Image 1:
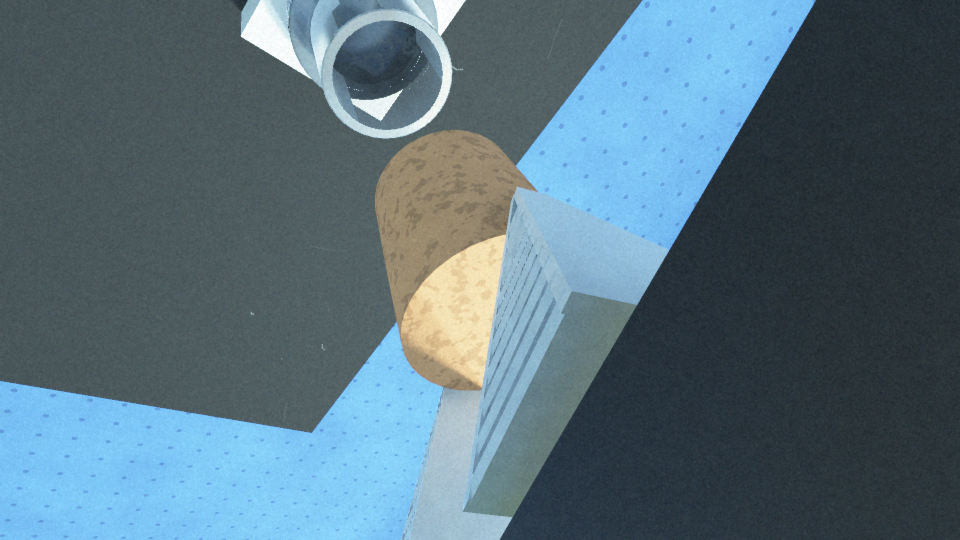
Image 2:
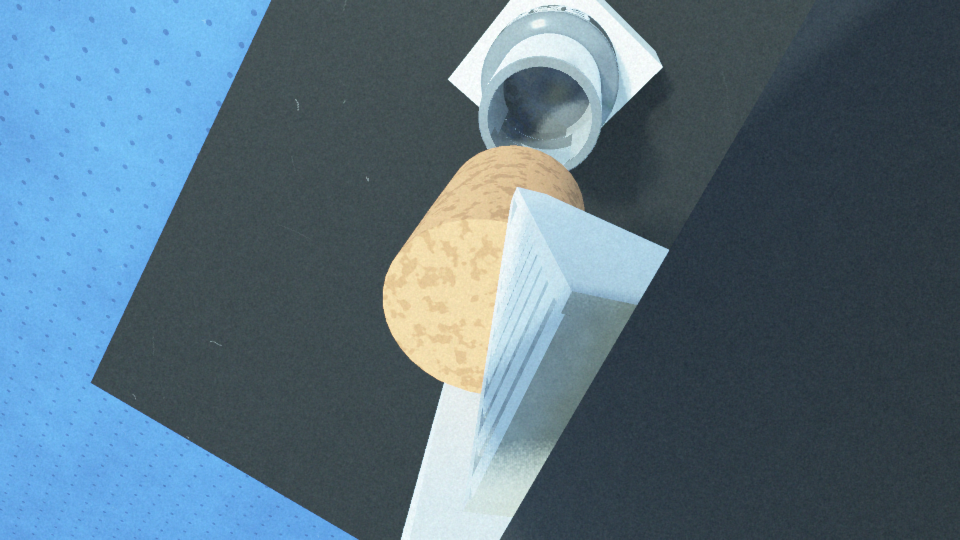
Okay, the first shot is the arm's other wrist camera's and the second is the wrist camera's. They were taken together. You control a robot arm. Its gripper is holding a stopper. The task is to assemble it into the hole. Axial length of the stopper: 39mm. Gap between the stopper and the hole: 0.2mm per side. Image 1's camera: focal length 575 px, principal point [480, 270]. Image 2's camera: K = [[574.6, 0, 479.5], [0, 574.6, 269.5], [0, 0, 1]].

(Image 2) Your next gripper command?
It's lined up and straight, so push it straight in.
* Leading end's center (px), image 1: [446, 196]
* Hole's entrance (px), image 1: [389, 78]
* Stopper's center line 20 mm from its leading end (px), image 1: [473, 251]
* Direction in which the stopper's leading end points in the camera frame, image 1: [-0.29, -0.61, 0.73]
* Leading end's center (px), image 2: [513, 212]
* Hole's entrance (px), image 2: [538, 120]
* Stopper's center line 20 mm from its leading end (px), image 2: [501, 258]
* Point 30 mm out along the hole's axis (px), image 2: [530, 153]
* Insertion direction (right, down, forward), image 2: [0.17, -0.52, 0.84]
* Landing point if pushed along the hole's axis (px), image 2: [538, 120]
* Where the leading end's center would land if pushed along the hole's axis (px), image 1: [389, 78]
